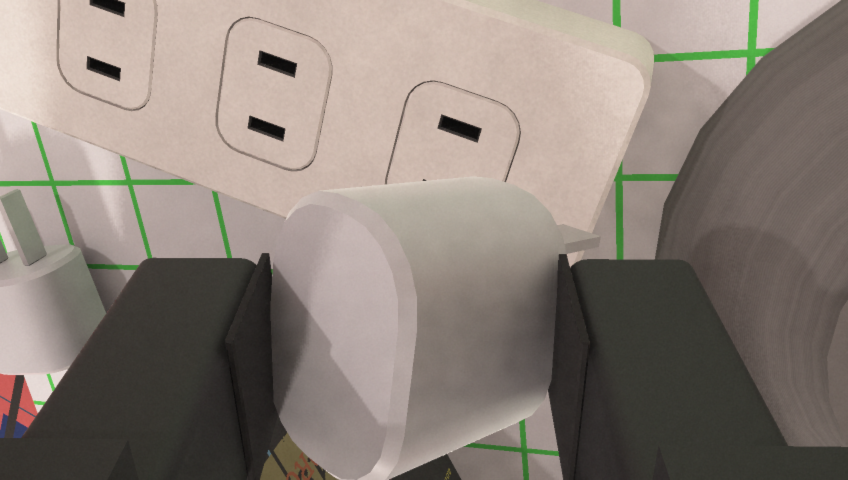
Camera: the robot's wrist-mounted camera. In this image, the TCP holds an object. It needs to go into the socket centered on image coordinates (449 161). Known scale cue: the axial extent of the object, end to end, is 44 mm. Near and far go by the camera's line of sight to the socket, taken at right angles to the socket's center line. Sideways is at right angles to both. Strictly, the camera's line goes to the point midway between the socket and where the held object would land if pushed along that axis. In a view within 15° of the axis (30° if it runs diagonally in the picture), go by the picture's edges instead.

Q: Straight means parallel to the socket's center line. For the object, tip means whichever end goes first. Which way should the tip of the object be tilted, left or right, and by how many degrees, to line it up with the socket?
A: Left, 32 degrees
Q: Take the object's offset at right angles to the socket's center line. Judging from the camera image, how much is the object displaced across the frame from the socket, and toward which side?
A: 26 mm toward the right
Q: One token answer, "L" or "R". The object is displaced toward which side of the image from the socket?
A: R
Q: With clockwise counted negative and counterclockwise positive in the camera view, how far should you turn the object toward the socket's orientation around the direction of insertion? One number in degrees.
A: -14°
